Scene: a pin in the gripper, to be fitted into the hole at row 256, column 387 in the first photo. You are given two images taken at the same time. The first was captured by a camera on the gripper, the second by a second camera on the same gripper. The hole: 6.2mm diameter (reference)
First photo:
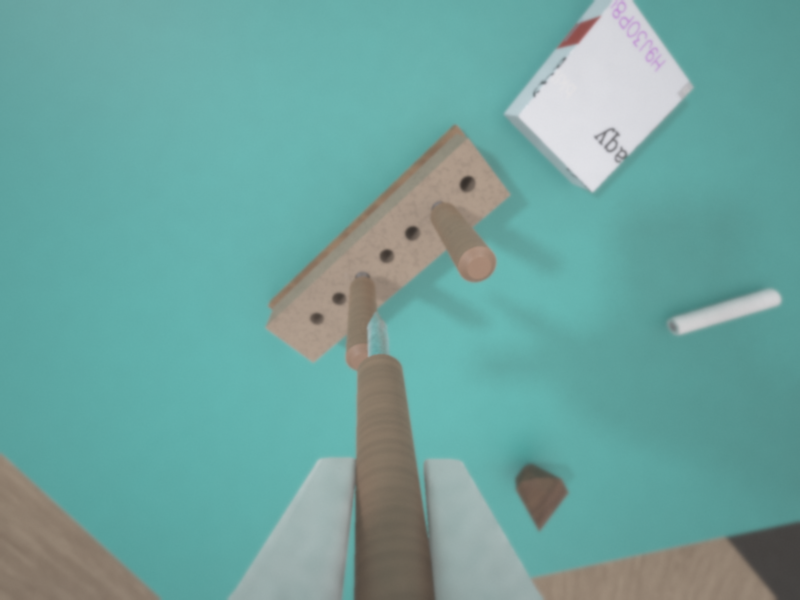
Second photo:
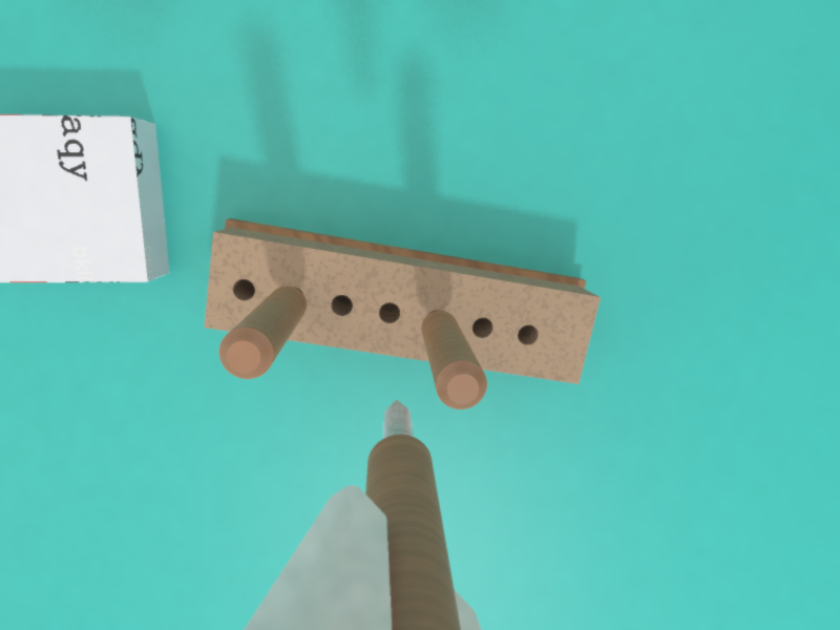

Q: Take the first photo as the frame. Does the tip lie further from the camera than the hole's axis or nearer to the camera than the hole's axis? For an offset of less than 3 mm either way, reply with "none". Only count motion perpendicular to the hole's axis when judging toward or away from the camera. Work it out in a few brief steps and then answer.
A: The first photo: tip at (376, 313), hole at (387, 256)
The second photo: tip at (396, 401), hole at (389, 313)
Let g be the gap along the axis, d the offset away from the first photo's camera, and s the offset to the right in the first photo
s ≈ -5.7 mm
In the first photo it looks 15.1 mm out along the axis: 0.38 g + 0.93 d + 0.05 s = 15.1
In the second photo it looks 17.9 mm out along the axis: 0.22 g - 0.64 d - 0.73 s = 17.9
Solving: g = 50.5 mm, d = -4.1 mm
So: nearer
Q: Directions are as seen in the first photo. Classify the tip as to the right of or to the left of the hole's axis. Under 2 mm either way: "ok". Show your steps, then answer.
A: Tip at (376, 313), hole at (387, 256)
Gap along the axis ≈ 50.6 mm
Pushed straight in, it lands at (371, 248)
Its miss has a component of 14.3 px to the left
Scale that way ≈ 2.5 px/mm
Offset = 14.3 / 2.5 = 5.7 mm
So: left
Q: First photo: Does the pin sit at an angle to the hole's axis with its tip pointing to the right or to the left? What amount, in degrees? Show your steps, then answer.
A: Tip at (376, 313)
50 mm back along its center line: (386, 467)
If it were straight, that would be at (386, 467)
The difference has a component of 0.0 px to the right
At about 6.13 px/mm, that's 0.0 / 6.13 = 0.0 mm
Its tail end leans asin(0.0 / 50) = 0° that way
So: 0°
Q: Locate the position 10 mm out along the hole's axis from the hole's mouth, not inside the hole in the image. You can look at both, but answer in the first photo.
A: (388, 266)
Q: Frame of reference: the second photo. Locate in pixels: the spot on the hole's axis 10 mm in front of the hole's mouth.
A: (389, 321)
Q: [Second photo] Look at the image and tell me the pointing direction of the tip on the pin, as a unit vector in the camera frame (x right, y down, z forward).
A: [-0.06, -0.22, 0.97]
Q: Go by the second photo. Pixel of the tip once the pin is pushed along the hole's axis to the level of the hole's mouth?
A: (393, 336)
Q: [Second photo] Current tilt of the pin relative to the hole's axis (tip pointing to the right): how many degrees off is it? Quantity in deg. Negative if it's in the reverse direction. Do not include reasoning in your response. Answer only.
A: 0
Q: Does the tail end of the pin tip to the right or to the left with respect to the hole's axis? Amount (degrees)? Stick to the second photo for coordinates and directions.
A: 0°
